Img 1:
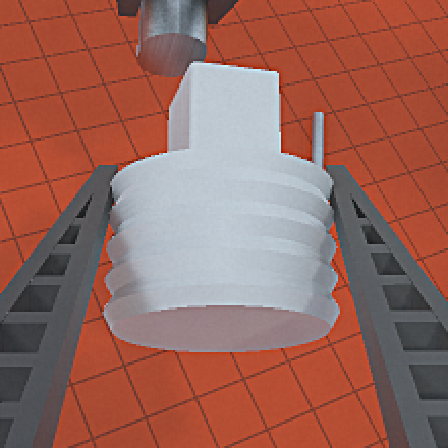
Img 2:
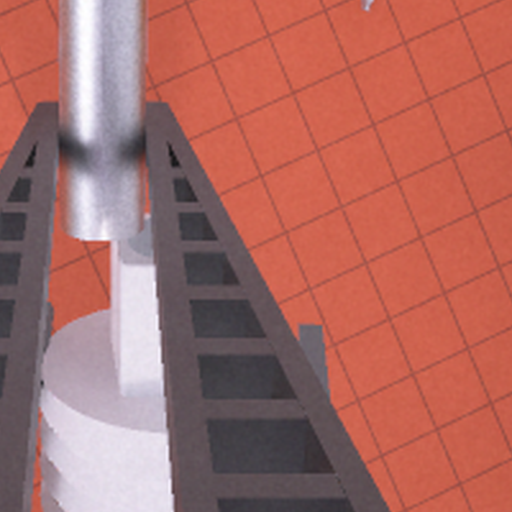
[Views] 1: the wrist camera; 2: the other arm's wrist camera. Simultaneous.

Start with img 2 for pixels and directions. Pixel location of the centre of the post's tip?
(102, 219)

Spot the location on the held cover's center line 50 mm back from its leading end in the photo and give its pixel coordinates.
(166, 495)

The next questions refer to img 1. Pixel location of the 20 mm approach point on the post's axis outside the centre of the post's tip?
(169, 142)

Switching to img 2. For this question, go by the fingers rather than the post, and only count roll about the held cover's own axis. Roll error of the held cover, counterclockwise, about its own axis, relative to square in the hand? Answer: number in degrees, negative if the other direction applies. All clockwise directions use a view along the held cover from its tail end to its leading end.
-15

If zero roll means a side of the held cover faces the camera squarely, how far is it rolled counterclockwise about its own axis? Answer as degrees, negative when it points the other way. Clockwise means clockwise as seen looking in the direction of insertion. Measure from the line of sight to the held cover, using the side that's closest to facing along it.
-7

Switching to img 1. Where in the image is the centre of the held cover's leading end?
(221, 91)

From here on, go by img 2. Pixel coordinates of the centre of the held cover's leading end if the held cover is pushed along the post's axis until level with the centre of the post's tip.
(170, 210)

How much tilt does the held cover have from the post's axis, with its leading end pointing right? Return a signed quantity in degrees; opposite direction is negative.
0

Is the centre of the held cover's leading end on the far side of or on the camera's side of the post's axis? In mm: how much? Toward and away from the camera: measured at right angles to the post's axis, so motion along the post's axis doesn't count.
far side, 5 mm

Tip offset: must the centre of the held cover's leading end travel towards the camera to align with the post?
yes

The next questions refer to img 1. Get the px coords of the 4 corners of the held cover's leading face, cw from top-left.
(191, 60), (280, 71), (248, 118), (167, 109)

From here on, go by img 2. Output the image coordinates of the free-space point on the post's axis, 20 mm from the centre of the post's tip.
(102, 330)

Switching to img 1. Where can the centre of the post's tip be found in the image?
(171, 56)

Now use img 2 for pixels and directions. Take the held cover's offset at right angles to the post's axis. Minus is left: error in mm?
12 mm

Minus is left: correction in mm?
-12 mm

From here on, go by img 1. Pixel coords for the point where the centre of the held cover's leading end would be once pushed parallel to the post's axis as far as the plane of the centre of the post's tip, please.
(221, 71)

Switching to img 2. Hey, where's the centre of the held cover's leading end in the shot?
(170, 237)

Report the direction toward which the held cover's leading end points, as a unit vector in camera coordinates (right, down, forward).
[0.00, -0.97, -0.23]

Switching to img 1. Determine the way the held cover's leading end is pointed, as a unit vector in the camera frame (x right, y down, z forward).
[-0.01, -0.92, 0.40]

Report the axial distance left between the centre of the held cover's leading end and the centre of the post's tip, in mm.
5 mm

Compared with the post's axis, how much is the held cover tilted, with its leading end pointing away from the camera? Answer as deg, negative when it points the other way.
0
